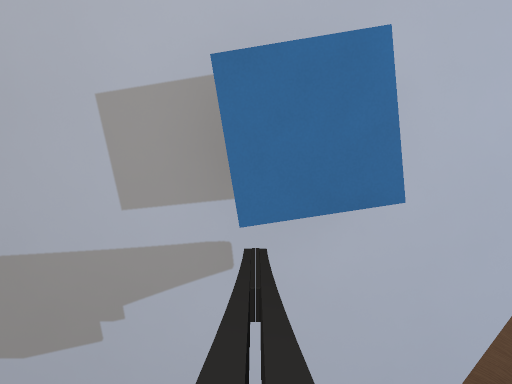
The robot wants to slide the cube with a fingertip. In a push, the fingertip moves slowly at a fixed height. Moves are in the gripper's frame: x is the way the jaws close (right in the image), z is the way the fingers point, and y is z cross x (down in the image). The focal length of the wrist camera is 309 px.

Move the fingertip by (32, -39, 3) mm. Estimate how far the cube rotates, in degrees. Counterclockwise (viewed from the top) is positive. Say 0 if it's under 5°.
18

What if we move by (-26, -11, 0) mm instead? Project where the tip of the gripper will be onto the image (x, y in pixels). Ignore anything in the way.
(198, 239)

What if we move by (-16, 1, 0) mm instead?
(219, 262)

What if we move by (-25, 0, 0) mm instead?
(202, 261)

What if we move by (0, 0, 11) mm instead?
(255, 251)

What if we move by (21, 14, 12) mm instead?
(295, 274)
